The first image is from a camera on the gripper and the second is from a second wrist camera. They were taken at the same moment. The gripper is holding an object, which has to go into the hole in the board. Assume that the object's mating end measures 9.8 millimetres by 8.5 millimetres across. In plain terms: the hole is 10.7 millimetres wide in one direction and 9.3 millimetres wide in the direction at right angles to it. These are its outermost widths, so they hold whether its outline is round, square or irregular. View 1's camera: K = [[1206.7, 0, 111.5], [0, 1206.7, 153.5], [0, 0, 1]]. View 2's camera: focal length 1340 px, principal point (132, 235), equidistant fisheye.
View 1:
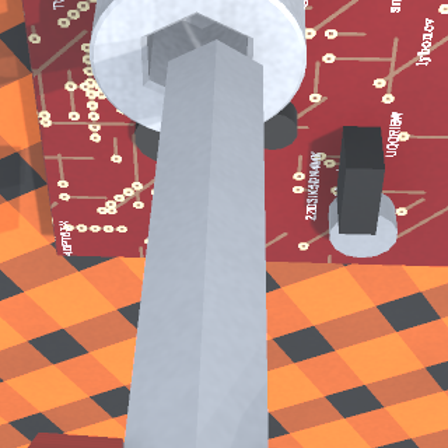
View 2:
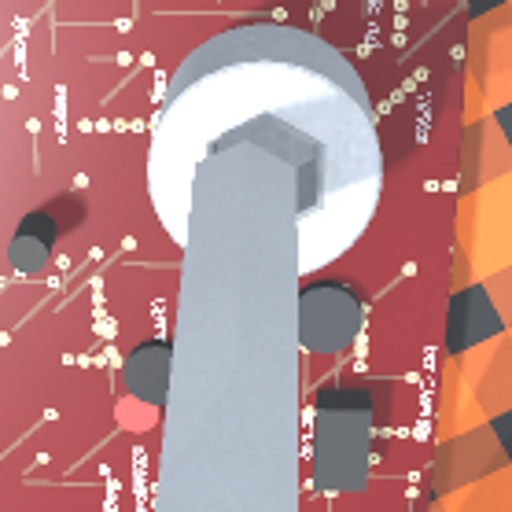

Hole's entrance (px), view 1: (197, 62)
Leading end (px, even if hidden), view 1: (214, 83)
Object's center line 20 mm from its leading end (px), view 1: (207, 214)
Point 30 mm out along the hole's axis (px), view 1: (181, 319)
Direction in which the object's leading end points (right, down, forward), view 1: [0.10, -0.56, 0.82]
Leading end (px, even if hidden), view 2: (244, 187)
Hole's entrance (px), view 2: (264, 176)
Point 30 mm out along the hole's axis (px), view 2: (260, 341)
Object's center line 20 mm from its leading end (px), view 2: (236, 335)
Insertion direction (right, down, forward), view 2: [0.10, -0.40, 0.91]
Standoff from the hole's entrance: 2.8 mm
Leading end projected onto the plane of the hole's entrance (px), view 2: (245, 175)
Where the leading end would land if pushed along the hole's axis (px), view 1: (215, 63)

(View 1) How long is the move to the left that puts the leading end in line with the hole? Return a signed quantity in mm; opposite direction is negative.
+1.7

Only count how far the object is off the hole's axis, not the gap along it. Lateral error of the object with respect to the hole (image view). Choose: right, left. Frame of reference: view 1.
Right

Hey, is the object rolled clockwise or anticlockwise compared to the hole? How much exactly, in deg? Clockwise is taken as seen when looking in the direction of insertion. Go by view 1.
Clockwise, 2°

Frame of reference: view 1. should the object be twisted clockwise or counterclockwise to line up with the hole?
counterclockwise

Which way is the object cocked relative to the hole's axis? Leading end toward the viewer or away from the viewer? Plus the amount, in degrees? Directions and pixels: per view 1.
Away, 10°

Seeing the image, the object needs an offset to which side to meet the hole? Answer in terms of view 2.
The right
